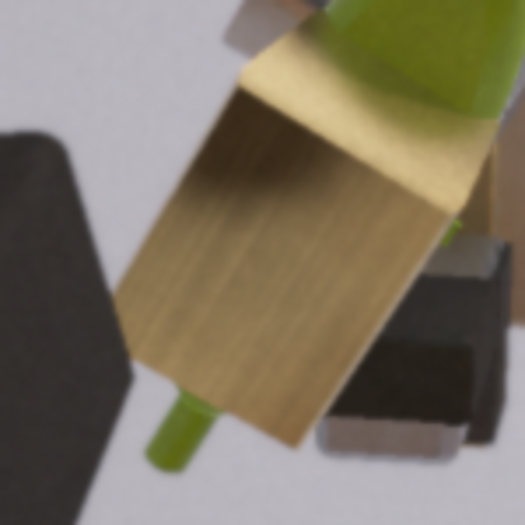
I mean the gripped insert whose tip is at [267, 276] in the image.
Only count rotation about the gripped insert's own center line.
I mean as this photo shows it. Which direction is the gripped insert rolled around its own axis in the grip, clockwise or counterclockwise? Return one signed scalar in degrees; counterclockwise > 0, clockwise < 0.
-30
